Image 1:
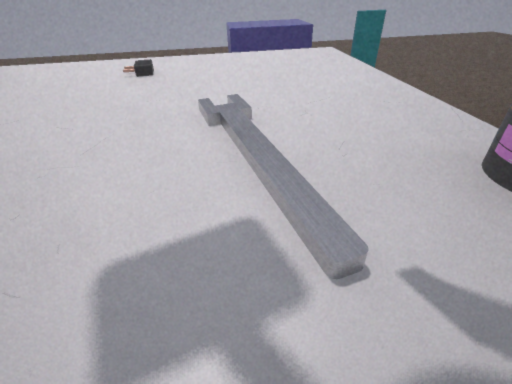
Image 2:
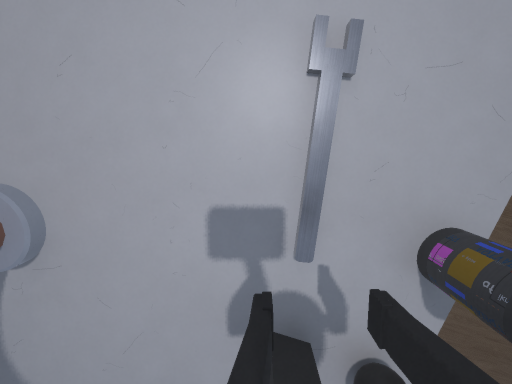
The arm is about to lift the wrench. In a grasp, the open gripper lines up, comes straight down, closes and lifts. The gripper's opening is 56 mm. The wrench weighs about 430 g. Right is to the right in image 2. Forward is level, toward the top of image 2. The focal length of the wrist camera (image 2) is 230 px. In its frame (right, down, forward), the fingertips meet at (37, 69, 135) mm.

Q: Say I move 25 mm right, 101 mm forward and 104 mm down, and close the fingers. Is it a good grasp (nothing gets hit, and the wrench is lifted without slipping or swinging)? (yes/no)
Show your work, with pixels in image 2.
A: Open fingertips: (292, 142) and (351, 140)
Their height above the table: 8 mm
Way in: clear.
The fingers overlap it by 3 mm from their tips.
Width at the pads: 22 mm
Once gripped, the pads press on it head-on.
Weight: about 430 g
Center of mass: (320, 139), 2 mm horizontally from the middle of where it's gripped
The pads can hold that.
Answer: yes
